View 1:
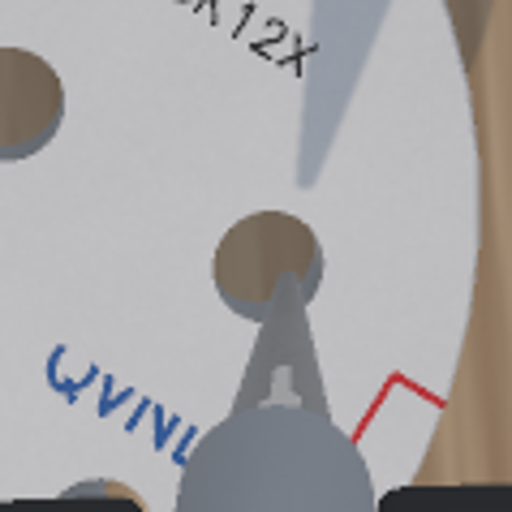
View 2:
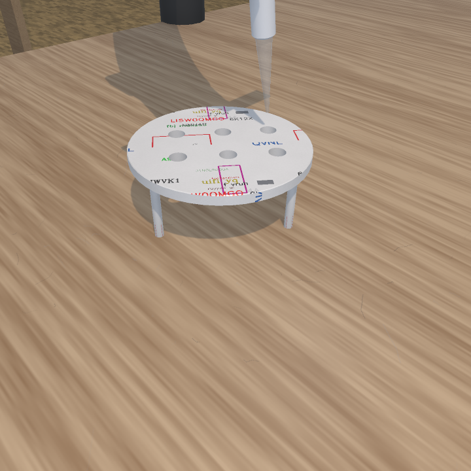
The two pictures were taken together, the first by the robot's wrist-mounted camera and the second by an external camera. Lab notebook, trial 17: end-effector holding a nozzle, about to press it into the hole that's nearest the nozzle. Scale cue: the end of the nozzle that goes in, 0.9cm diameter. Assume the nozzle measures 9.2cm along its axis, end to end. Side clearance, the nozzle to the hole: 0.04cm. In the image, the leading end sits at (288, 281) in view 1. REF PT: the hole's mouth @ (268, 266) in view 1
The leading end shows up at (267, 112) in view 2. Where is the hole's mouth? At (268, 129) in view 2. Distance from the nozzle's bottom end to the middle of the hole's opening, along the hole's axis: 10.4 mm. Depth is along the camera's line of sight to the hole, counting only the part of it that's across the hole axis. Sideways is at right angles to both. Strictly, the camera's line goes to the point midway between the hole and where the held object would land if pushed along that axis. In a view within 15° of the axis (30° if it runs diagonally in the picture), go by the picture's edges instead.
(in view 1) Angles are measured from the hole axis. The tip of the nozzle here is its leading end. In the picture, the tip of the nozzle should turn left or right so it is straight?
left
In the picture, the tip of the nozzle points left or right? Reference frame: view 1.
right
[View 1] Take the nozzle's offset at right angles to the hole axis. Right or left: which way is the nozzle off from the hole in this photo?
It's off to the right.
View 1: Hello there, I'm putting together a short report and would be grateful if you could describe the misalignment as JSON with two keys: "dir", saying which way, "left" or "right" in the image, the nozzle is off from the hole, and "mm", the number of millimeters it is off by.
{"dir": "right", "mm": 1.0}
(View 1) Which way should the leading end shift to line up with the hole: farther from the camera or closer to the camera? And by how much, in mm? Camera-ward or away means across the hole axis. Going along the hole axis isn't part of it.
farther, 1.6 mm
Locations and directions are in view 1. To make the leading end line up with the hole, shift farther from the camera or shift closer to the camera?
farther
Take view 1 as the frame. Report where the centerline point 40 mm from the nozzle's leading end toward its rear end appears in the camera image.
(277, 474)
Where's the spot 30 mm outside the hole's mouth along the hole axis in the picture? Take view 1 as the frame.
(320, 385)
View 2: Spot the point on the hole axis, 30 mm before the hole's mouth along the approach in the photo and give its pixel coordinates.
(271, 79)
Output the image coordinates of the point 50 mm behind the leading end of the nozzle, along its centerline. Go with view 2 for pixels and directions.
(263, 22)
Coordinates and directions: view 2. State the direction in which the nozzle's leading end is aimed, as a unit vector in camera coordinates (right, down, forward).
[0.10, 0.71, 0.70]
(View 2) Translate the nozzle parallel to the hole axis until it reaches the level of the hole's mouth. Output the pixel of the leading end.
(266, 128)
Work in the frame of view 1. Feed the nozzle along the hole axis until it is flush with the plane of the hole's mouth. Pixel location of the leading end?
(271, 245)
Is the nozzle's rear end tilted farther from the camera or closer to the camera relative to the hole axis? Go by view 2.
closer
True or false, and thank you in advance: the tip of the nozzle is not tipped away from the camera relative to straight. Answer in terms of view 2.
False
